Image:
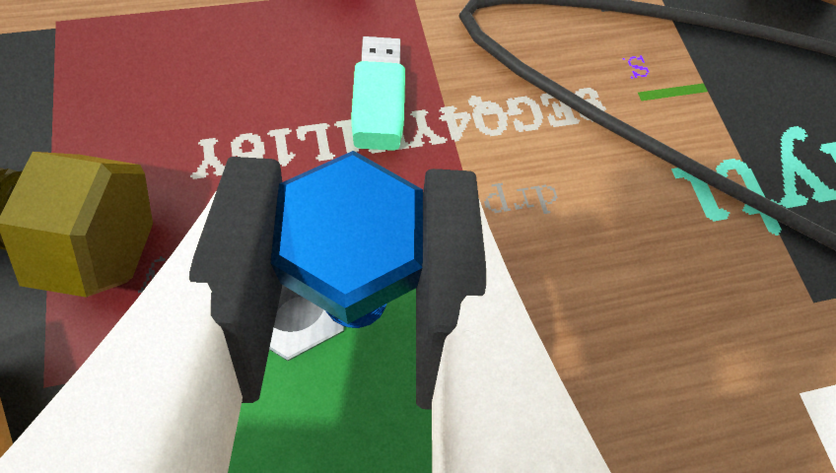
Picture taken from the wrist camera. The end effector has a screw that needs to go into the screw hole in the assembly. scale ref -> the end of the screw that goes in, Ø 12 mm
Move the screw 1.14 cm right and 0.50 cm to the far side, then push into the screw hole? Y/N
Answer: No. That move goes the wrong way. Shift the screw 1.14 cm left and 0.50 cm to the far side. Then guide it straight in.
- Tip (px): [355, 297]
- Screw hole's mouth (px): [292, 299]
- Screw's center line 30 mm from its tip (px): [350, 237]
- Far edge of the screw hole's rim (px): [285, 269]
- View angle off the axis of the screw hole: 19°
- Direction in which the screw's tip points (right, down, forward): [-0.08, 0.37, 0.93]
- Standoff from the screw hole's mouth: 0.72 cm
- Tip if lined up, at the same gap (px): [287, 287]
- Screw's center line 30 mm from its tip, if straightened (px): [351, 230]
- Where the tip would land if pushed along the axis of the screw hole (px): [356, 308]
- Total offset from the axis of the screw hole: 1.25 cm
